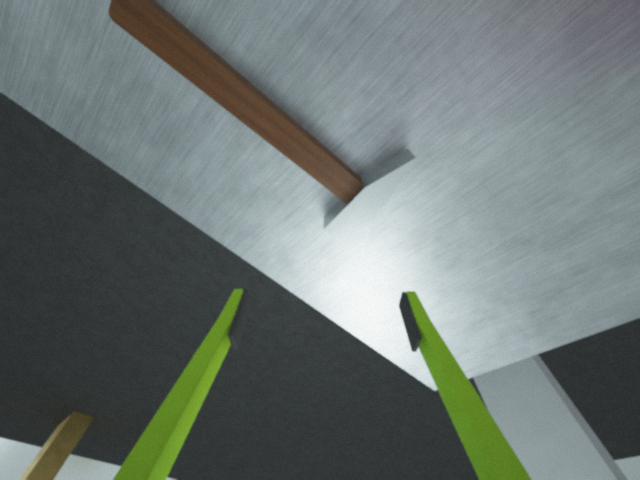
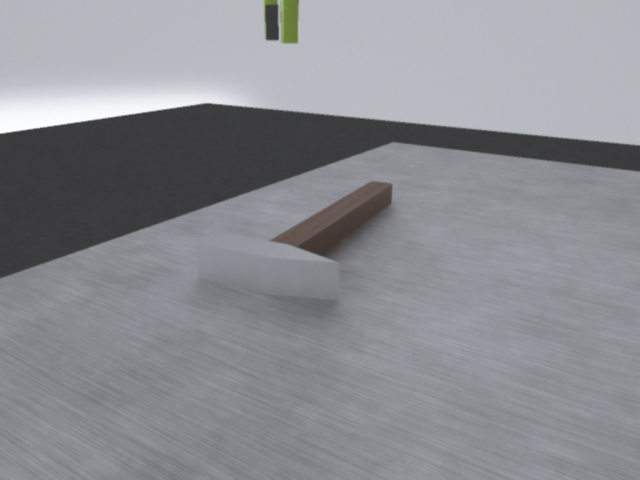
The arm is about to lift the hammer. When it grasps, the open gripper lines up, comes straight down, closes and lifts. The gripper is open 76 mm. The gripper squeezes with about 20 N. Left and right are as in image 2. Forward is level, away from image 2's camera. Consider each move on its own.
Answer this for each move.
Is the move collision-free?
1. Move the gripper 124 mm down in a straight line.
Yes.
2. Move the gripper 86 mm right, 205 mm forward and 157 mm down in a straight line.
No.
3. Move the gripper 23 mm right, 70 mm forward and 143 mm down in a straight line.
Yes.
